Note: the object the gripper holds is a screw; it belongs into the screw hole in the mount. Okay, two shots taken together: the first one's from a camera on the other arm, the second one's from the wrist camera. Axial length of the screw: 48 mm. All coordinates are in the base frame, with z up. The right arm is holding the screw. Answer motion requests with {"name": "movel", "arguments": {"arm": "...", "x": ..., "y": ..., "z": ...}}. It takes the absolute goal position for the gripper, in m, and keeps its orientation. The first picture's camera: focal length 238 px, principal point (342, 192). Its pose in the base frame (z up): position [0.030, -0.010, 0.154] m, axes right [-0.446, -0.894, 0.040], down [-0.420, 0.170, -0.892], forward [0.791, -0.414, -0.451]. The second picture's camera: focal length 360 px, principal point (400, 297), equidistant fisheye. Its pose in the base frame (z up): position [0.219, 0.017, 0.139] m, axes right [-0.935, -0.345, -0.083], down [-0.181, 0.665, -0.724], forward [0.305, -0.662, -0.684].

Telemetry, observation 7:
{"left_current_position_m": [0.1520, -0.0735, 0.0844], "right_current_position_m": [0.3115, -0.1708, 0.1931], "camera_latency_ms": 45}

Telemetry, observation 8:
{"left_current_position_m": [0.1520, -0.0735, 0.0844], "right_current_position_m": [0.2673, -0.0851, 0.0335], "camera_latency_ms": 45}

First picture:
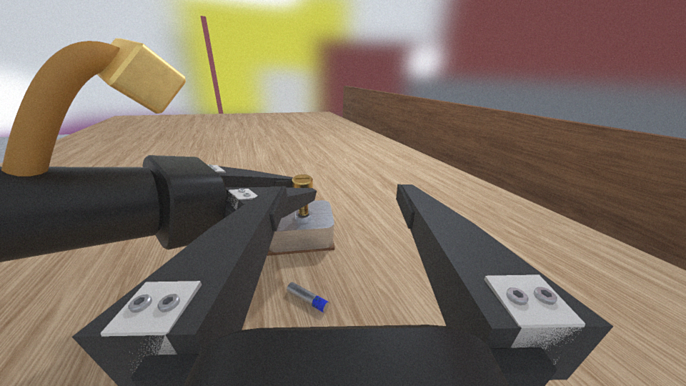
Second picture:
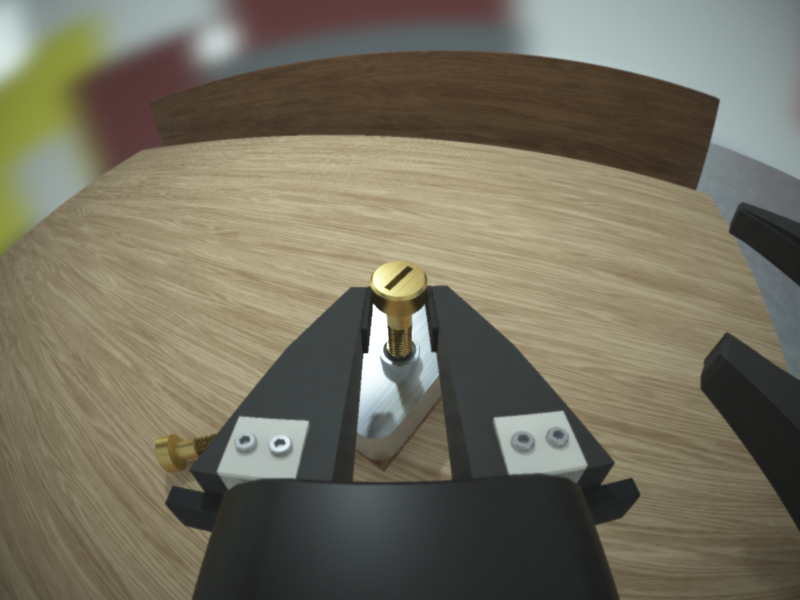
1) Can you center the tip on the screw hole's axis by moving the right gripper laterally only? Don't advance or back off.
{"name": "movel", "arguments": {"arm": "right", "x": 0.2673, "y": -0.0848, "z": 0.0335}}

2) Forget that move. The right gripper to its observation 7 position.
{"name": "movel", "arguments": {"arm": "right", "x": 0.3115, "y": -0.1708, "z": 0.1931}}
